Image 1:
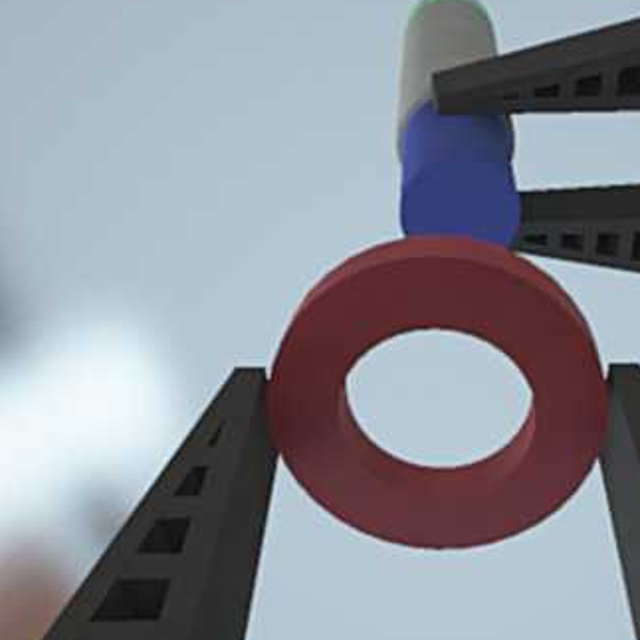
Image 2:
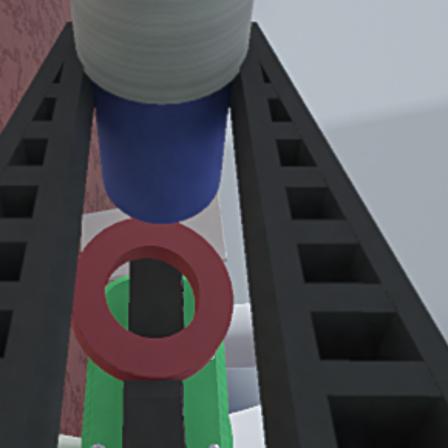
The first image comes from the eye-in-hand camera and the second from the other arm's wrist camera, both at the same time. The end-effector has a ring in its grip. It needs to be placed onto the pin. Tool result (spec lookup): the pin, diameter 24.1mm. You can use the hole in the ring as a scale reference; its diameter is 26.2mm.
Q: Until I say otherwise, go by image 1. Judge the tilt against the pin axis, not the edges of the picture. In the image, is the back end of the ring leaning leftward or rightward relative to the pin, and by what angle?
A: Leftward, 3°

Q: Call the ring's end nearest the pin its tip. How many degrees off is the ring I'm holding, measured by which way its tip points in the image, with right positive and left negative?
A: 3°
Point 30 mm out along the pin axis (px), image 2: (161, 248)
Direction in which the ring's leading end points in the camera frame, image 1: [0.05, -0.55, 0.84]
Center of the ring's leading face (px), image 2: (153, 289)
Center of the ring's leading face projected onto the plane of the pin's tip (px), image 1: (436, 204)

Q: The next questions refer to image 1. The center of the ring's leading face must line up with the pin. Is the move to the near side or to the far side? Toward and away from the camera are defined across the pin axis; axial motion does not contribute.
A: Far side

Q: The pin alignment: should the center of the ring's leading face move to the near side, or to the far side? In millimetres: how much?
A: Far side, 2 mm
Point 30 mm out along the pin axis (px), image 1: (464, 294)
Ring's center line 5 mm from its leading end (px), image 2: (150, 297)

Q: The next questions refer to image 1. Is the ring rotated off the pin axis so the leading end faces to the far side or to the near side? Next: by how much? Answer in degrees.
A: Far side, 8 degrees

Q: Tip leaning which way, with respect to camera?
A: Away from the camera.
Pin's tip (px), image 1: (459, 215)
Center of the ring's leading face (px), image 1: (439, 390)
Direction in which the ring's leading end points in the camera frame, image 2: [0.13, -0.66, -0.74]
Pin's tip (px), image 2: (161, 172)
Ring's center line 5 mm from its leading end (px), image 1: (437, 408)
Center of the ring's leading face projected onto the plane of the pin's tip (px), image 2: (150, 154)
